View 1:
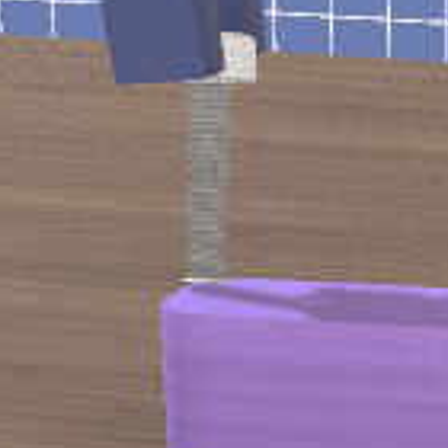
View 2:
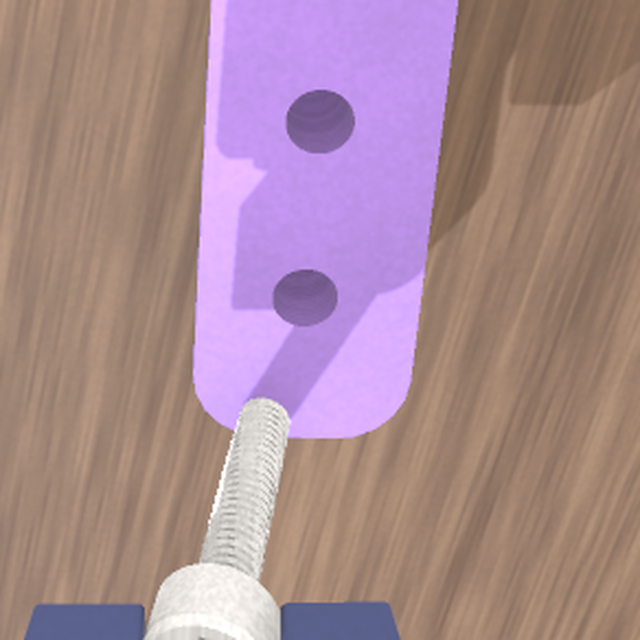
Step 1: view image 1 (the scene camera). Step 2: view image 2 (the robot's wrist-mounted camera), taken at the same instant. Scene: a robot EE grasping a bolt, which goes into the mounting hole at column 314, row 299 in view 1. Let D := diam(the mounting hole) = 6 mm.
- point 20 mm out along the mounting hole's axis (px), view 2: x=328, y=462
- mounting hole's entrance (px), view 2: x=305, y=298
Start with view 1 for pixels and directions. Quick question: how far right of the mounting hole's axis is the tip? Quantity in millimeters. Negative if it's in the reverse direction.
-11.5
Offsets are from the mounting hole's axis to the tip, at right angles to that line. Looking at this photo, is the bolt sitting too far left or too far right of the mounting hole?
It's sitting too far left.
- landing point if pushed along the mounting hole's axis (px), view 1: x=206, y=288
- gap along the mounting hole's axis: 0.6 mm
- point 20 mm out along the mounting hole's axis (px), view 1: x=309, y=105
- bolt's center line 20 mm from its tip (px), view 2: x=221, y=602
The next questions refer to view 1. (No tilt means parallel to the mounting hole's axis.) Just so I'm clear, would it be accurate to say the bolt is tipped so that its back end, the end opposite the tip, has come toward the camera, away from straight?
No
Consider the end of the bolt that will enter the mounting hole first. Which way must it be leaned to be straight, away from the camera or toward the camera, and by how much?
Away from the camera, 11°
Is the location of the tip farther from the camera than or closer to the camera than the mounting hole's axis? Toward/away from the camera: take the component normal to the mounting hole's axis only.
farther
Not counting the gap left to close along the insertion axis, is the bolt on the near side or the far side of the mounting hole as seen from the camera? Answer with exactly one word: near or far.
far
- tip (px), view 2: x=264, y=418
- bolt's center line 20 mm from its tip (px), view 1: x=209, y=90
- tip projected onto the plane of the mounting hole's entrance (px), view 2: x=264, y=414
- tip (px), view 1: x=206, y=283
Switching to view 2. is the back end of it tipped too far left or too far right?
left
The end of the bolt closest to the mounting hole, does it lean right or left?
It leans right.
